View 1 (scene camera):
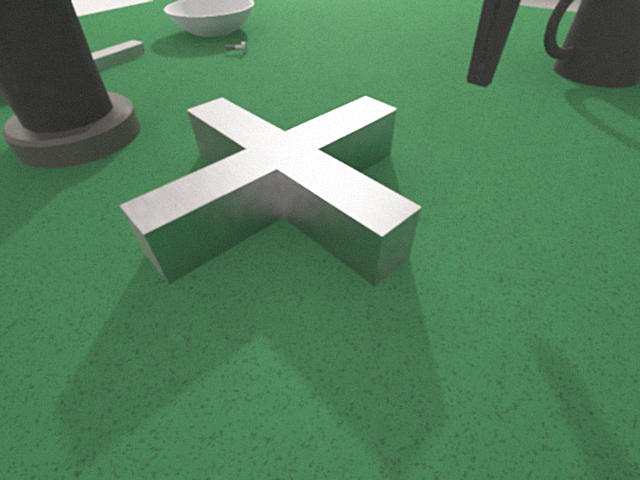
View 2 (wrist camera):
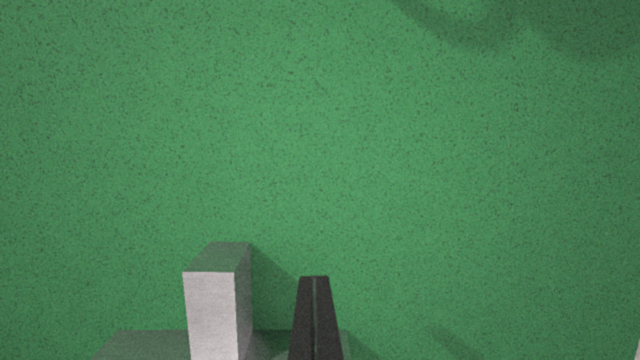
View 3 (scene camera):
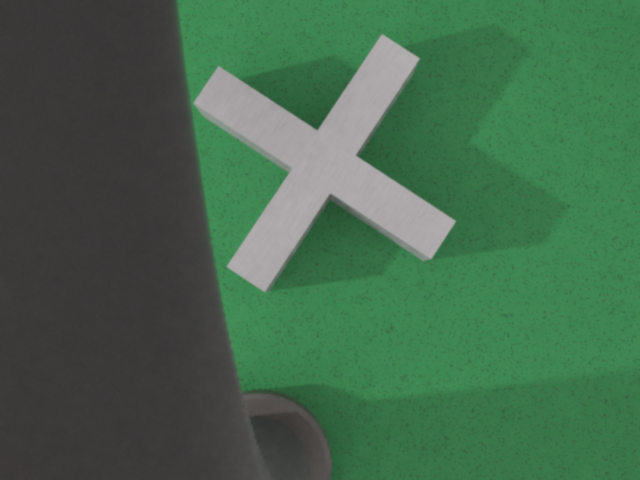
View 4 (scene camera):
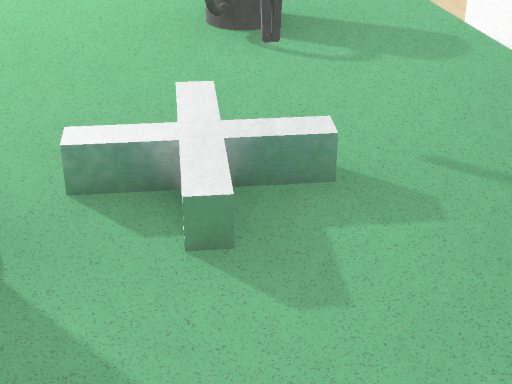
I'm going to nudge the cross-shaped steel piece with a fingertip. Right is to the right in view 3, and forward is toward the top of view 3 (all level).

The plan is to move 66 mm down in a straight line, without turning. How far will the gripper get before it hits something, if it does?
About 59 mm
